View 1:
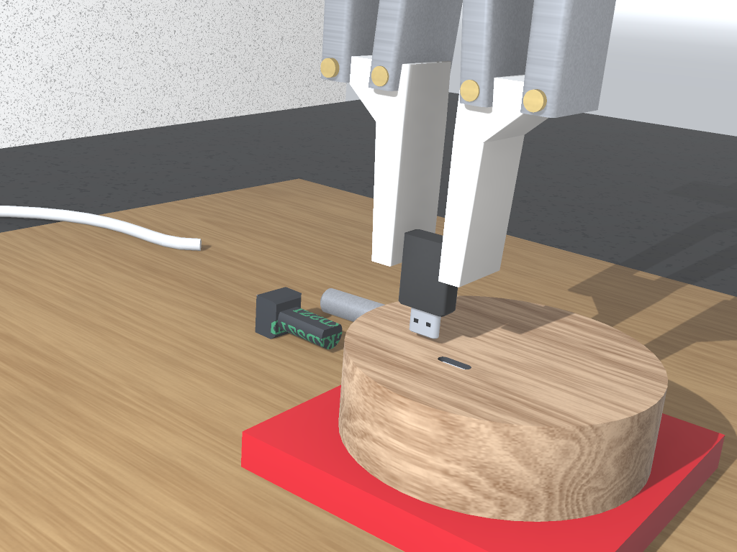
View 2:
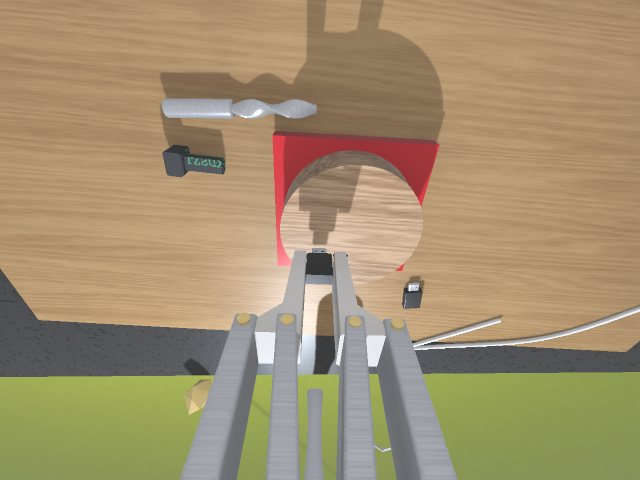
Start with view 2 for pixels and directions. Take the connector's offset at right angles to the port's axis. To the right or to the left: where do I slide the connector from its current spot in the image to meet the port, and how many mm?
To the right, 11.9 mm
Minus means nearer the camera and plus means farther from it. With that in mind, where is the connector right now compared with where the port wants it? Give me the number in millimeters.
-6.8 mm
